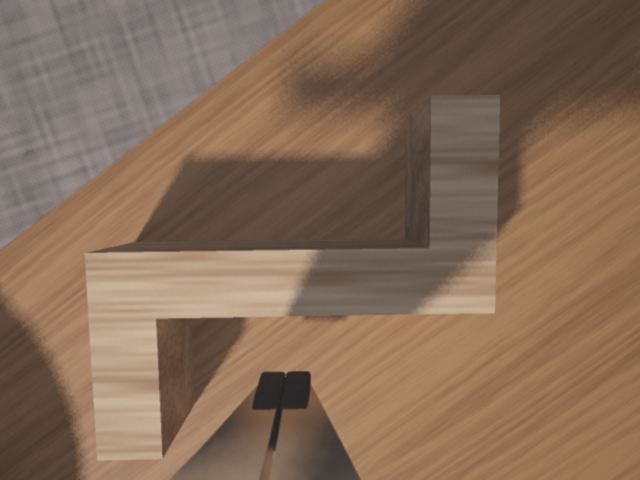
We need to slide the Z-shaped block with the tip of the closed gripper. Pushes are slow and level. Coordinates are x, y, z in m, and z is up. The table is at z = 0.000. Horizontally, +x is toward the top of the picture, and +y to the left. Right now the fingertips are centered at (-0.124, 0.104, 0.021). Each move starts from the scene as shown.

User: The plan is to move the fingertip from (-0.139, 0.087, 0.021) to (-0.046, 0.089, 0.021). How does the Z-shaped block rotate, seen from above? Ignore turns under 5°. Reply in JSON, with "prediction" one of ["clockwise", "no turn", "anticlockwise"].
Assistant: {"prediction": "anticlockwise"}

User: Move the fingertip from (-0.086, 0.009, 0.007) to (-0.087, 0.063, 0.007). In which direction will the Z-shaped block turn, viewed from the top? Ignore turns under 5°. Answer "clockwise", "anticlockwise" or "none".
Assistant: none

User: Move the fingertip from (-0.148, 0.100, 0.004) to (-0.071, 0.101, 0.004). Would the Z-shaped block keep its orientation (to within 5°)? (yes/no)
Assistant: yes
